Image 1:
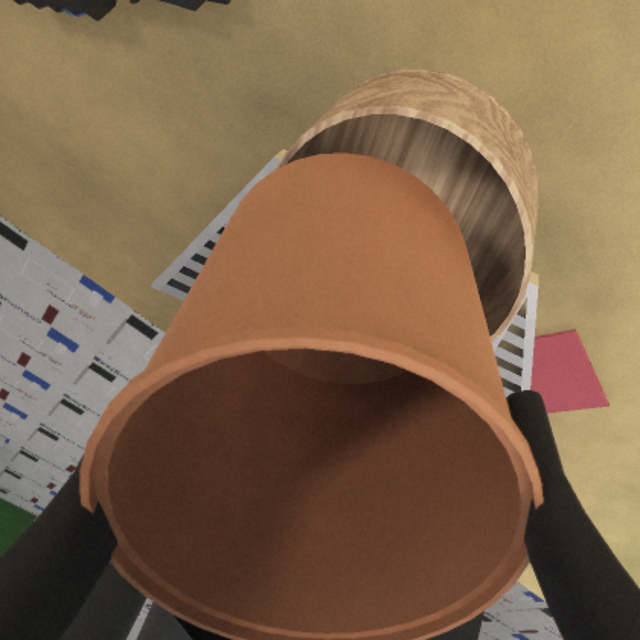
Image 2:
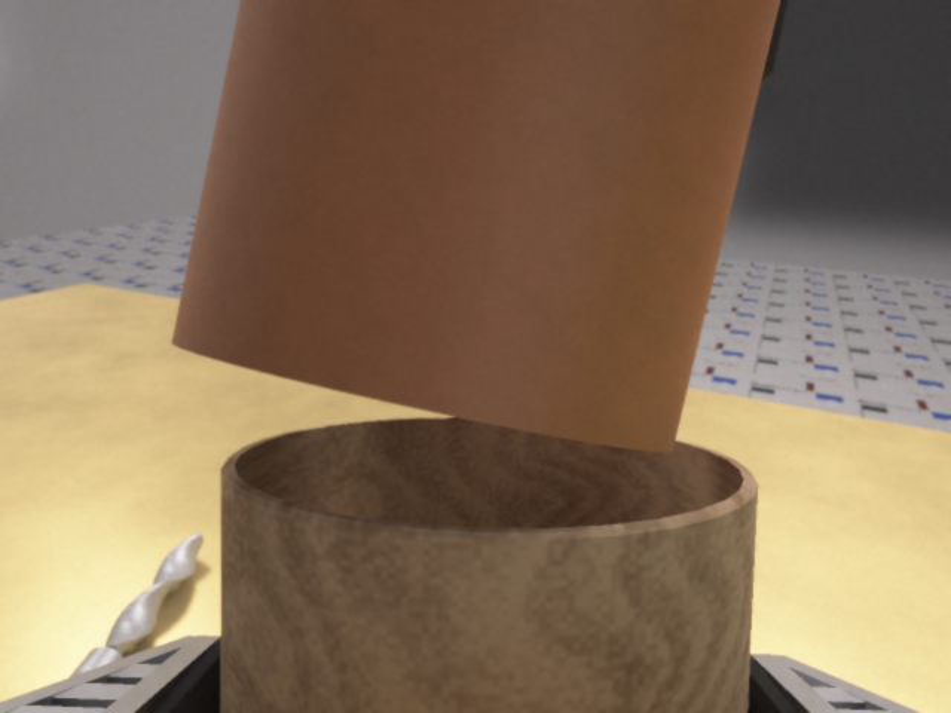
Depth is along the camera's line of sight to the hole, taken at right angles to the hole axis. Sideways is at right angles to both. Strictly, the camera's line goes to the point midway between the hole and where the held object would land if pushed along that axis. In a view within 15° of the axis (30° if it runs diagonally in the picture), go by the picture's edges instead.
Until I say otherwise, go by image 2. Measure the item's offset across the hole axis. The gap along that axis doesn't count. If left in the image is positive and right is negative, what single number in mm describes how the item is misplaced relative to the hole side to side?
+7 mm

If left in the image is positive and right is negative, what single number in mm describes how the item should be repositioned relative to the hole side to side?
-7 mm

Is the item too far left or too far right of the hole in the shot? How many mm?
Left, 7 mm

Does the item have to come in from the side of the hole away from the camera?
No

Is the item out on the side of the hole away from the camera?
No

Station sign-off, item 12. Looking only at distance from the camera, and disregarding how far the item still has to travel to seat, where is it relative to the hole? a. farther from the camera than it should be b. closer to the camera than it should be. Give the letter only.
b

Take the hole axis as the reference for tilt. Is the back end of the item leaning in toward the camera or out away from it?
away

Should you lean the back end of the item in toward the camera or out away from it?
toward

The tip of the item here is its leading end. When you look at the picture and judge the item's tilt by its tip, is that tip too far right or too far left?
The tip is too far left.

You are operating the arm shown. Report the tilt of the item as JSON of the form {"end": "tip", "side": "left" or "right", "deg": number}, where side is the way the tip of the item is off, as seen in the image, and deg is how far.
{"end": "tip", "side": "left", "deg": 11}

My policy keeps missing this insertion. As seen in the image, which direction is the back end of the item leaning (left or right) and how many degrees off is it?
Right, 11 degrees
